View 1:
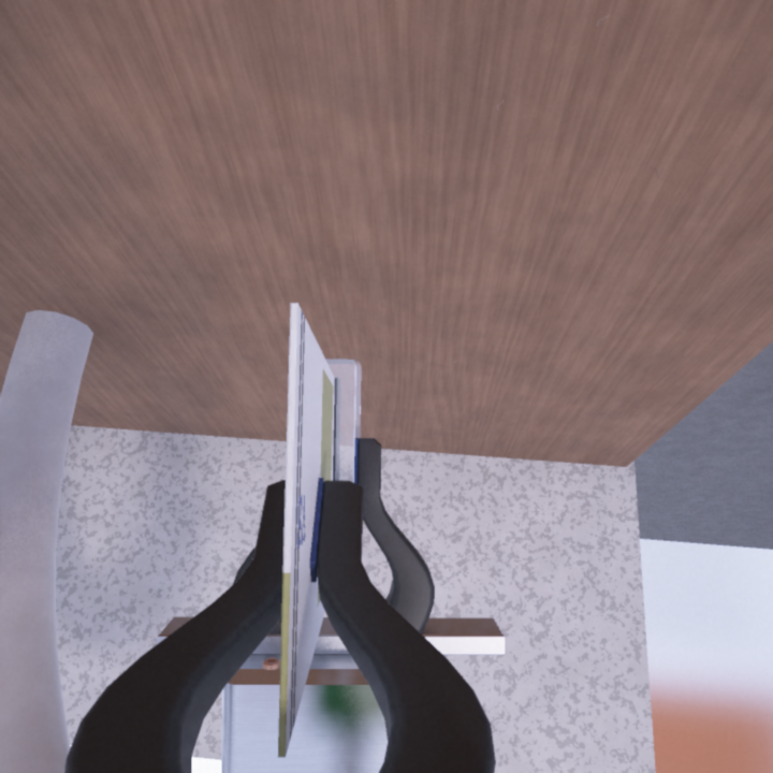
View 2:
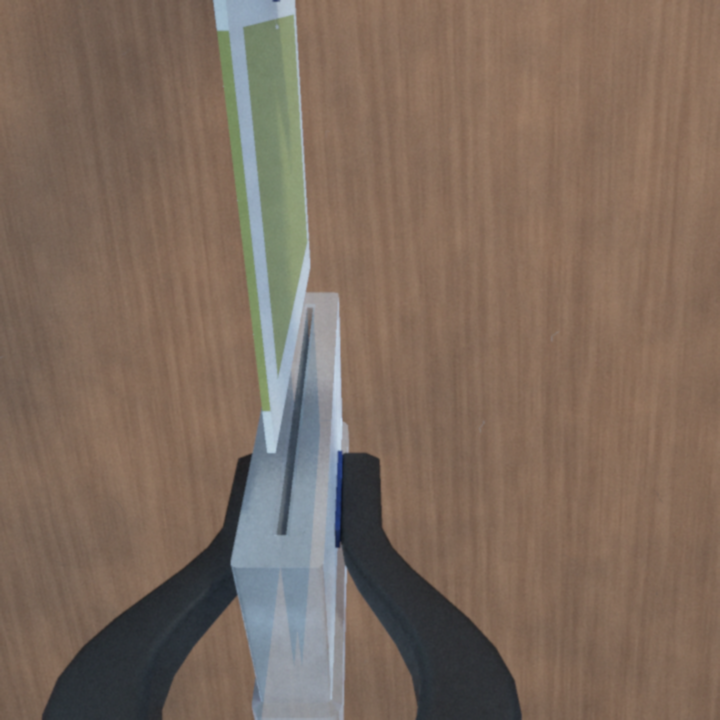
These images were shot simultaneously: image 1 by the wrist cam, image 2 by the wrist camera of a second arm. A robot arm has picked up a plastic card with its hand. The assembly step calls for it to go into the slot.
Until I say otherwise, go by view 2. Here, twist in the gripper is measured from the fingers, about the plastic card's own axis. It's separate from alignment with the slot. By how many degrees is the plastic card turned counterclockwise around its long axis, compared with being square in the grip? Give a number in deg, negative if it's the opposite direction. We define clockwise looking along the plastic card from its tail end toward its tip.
0.0
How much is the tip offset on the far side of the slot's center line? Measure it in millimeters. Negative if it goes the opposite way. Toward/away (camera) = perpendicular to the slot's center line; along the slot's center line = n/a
-0.1
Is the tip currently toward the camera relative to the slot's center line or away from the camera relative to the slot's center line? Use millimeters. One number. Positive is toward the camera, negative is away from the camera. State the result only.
+0.1
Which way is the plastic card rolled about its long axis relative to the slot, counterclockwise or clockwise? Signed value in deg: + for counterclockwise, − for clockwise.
0.0
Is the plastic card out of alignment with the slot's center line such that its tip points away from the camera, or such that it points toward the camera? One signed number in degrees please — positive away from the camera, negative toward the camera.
-5.5
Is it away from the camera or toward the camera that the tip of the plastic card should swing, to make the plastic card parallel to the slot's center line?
Away
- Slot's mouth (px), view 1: (332, 477)
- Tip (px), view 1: (330, 483)
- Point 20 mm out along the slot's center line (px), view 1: (328, 488)
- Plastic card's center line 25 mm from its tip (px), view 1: (323, 490)
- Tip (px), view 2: (294, 336)
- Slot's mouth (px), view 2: (298, 393)
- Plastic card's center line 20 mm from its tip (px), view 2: (284, 205)
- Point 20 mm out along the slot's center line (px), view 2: (290, 285)
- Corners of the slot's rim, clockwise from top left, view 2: (306, 308), (312, 308), (286, 526), (276, 526)
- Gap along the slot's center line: 11.2 mm
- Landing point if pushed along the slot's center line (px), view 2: (298, 393)
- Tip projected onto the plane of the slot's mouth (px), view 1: (332, 477)
